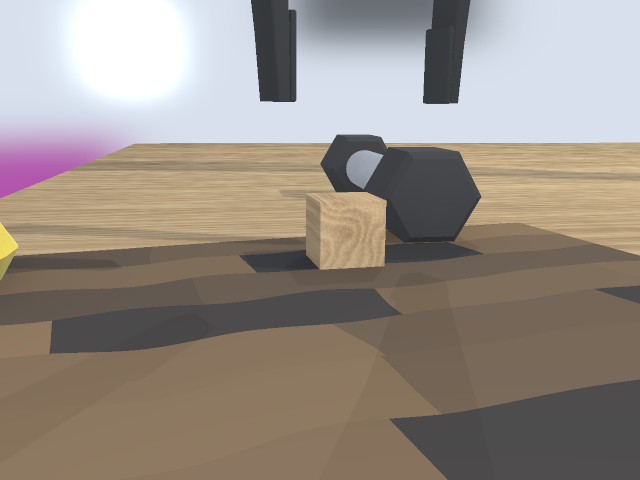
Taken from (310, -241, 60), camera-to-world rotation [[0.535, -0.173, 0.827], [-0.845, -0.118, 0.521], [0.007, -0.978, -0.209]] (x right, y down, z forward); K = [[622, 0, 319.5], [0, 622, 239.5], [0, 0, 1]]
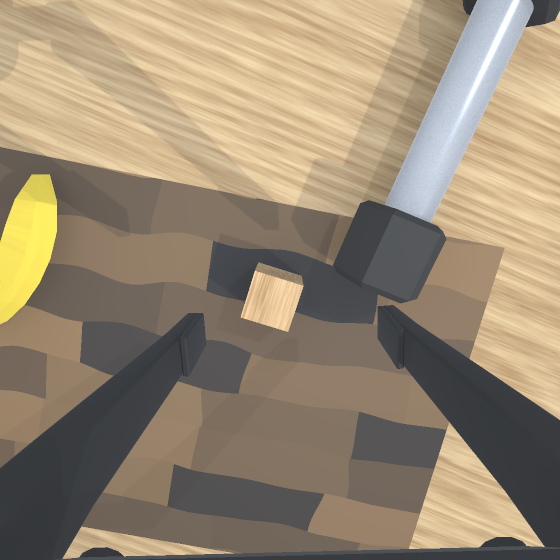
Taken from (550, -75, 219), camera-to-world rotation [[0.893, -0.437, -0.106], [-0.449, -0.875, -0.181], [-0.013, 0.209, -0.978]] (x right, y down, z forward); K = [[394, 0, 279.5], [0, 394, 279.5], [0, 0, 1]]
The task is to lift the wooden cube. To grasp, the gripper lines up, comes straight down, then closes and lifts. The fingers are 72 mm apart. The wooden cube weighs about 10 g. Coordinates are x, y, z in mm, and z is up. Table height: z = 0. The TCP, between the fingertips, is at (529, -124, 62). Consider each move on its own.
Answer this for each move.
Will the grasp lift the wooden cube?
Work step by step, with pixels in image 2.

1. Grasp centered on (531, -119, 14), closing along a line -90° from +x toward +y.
Open fingertips: (258, 225) and (317, 343)
Their height above the table: 14 mm
Way in: clear.
The fingers overlap it by 12 mm from their tips.
They meet a corner or a slope.
That's too steep for friction to hold.
Answer: No

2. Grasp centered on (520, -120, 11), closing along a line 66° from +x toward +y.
Open fingertips: (268, 229) and (276, 357)
Their height above the table: 11 mm
Way in: clear.
The fingers overlap it by 15 mm from their tips.
Width at the pads: 32 mm
Once gripped, the pads press on it head-on.
Weight: about 10 g
Center of mass: (272, 295), 0 mm horizontally from the middle of where it's gripped
The pads can hold that.
Answer: Yes

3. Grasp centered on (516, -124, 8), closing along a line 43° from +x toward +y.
Open fingertips: (248, 360) and (292, 243)
Their height above the table: 8 mm
Way in: clear.
The fingers overlap it by 17 mm from their tips.
Width at the pads: 25 mm
Once gripped, the pads press on it head-on.
Weight: about 10 g
Center of mass: (272, 295), 1 mm horizontally from the middle of where it's gripped
The pads can hold that.
Answer: Yes

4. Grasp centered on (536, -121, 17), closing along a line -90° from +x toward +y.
Open fingertips: (269, 225) and (328, 345)
Their height above the table: 17 mm
Way in: clear.
The fingers overlap it by 8 mm from their tips.
They only catch its edge, so the first finger pushes it aside.
Answer: No

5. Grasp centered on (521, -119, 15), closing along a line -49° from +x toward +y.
Open fingertips: (209, 270) and (333, 321)
Their height above the table: 15 mm
Way in: clear.
The fingers overlap it by 11 mm from their tips.
Width at the pads: 26 mm
Once gripped, the pads press on it about 5° from head-on.
Weight: about 10 g
Center of mass: (272, 295), 0 mm horizontally from the middle of where it's gripped
The pads can hold that.
Answer: Yes

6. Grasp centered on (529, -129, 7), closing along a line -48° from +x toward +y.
Open fingertips: (234, 277) and (353, 324)
Their height above the table: 7 mm
Way in: clear.
The fingers overlap it by 19 mm from their tips.
Width at the pads: 25 mm
Once gripped, the pads press on it head-on.
Weight: about 10 g
Center of mass: (272, 295), 0 mm horizontally from the middle of where it's gripped
The pads can hold that.
Answer: Yes
